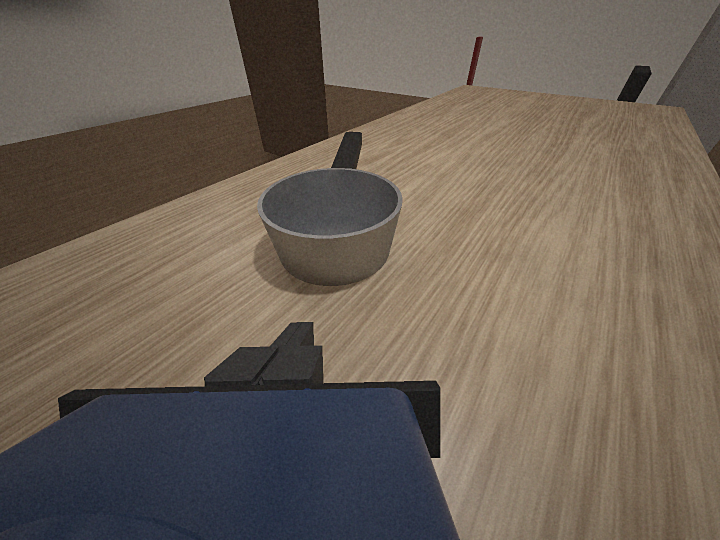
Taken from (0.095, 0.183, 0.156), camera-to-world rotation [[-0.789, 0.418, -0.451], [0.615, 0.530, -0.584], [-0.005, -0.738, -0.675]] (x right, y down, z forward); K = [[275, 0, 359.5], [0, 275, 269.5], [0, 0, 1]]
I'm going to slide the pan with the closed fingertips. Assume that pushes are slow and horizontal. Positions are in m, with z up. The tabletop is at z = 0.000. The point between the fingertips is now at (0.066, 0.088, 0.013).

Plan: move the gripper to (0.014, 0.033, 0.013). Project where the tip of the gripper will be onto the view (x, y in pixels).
(326, 259)

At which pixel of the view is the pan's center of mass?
(335, 221)

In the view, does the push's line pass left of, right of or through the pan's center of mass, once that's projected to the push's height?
Through it

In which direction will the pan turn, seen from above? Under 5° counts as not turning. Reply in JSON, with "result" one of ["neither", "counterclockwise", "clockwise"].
{"result": "neither"}

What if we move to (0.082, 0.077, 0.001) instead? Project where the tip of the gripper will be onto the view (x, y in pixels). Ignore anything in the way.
(273, 353)
